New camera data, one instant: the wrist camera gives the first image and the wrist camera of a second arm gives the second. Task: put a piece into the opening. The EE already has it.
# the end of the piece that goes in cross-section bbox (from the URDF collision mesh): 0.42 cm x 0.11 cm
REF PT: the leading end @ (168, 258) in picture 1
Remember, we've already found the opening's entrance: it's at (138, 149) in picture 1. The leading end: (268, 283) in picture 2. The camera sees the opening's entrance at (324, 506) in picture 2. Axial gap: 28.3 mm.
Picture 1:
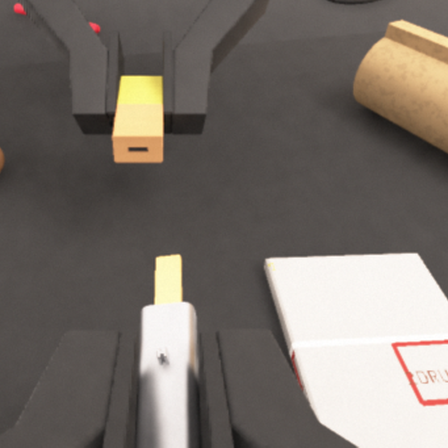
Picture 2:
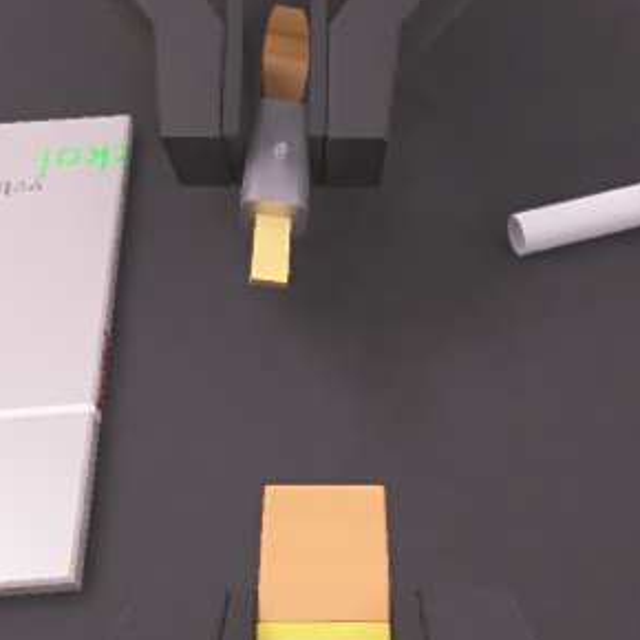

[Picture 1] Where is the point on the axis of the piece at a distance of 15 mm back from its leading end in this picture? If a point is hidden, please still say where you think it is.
(168, 339)
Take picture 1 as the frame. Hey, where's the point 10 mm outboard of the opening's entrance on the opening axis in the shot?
(135, 181)
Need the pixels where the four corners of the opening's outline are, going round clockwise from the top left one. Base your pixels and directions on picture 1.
(127, 147), (148, 147), (148, 151), (128, 151)
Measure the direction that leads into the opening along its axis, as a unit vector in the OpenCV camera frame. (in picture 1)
[-0.02, -0.63, 0.78]
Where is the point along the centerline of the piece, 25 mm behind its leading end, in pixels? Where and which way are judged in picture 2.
(278, 148)
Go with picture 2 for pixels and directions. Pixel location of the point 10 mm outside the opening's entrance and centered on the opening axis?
(325, 414)
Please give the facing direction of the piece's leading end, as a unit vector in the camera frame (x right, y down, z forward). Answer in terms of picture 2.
[0.00, 0.73, -0.69]
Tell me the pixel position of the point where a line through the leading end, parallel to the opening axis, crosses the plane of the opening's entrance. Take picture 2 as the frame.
(252, 509)
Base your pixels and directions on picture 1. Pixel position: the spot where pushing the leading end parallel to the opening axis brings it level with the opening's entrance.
(168, 151)
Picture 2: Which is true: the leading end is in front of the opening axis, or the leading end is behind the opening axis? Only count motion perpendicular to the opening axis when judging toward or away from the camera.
behind
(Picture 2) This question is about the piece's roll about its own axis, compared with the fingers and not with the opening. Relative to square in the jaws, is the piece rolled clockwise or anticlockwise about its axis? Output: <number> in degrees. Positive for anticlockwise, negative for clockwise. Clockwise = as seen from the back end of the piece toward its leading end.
10
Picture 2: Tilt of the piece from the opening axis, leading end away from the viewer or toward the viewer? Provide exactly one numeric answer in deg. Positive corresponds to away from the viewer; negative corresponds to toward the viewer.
0
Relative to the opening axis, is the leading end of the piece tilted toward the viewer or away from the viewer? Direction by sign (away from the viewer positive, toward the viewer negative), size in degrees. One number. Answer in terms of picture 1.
0
